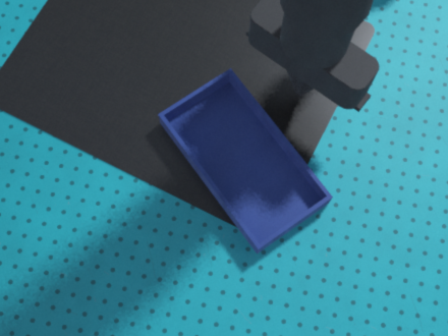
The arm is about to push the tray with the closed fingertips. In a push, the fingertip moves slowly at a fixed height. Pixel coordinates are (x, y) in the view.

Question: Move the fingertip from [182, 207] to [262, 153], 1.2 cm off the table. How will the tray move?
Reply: It slides, and turns counterclockwise by about 25° (seen from above).
